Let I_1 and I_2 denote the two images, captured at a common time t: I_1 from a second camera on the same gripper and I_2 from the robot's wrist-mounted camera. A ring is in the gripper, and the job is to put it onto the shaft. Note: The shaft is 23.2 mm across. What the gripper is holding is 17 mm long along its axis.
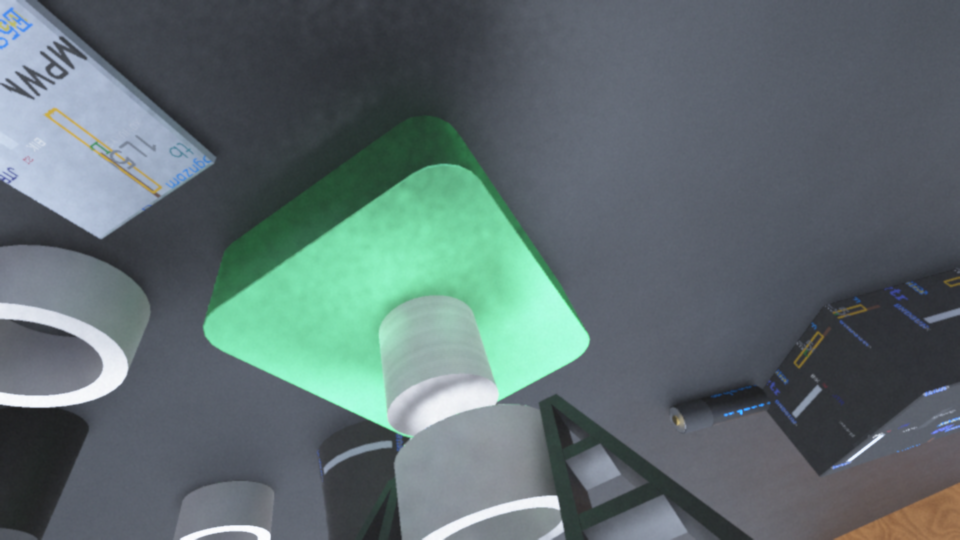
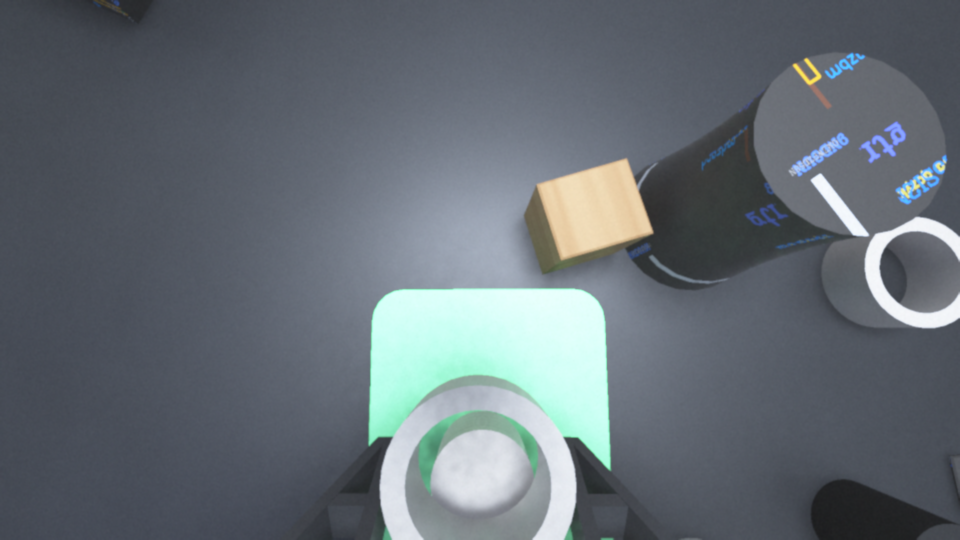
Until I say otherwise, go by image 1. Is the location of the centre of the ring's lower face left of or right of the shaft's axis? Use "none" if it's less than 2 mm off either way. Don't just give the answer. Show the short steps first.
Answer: Leading end at (475, 448), shaft at (444, 407)
Gap along the axis ≈ 7.0 mm
Pushed straight on, it lands at (467, 417)
Its miss has a component of 20.6 px right
Scale that way ≈ 4.75 px/mm
Offset = 20.6 / 4.75 = 4.3 mm
Answer: right

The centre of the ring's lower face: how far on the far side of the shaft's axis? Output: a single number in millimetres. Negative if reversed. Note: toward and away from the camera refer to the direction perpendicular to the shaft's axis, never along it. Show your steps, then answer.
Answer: Image 1: leading end at (475, 448), shaft at (444, 407)
Image 2: leading end at (478, 455), shaft at (482, 484)
Let g be the gap along the axis, d the offset away from image 1's camera, and s the offset to the right in image 1
s ≈ 4.3 mm
In image 1 it looks 9.4 mm out along the axis: 0.87 g + 0.49 d - 0.01 s = 9.4
In image 2 it looks -5.3 mm out along the axis: 0.33 g - 0.84 d - 0.43 s = -5.3
Solving: g = 7.0 mm, d = 6.9 mm
Answer: 6.9

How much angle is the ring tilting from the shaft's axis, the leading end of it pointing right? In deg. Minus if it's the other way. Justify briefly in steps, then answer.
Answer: Leading end at (475, 448)
10 mm back along its center line: (488, 498)
If it were straight, that would be at (488, 498)
The difference has a component of 0.0 px right
At about 5.28 px/mm, that's 0.0 / 5.28 = 0.0 mm
Its back end leans asin(0.0 / 10) = 0° that way
Answer: 0
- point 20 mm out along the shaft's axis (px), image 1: (465, 510)
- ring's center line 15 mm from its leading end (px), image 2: (478, 482)
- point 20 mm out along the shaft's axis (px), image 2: (483, 526)
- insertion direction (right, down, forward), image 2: [0.00, 0.13, 0.99]
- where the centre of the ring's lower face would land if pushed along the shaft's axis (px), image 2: (478, 446)
